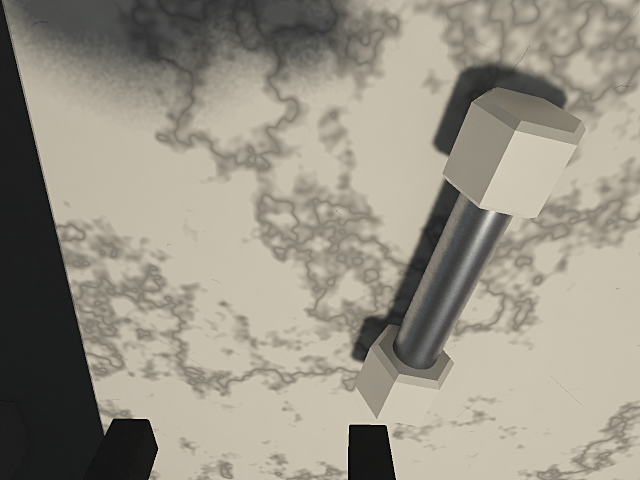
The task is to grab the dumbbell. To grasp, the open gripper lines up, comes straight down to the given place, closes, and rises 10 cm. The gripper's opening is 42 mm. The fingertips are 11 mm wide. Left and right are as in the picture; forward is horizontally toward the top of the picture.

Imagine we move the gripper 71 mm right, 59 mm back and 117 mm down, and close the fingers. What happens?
It slips out of the fingers as they lift.
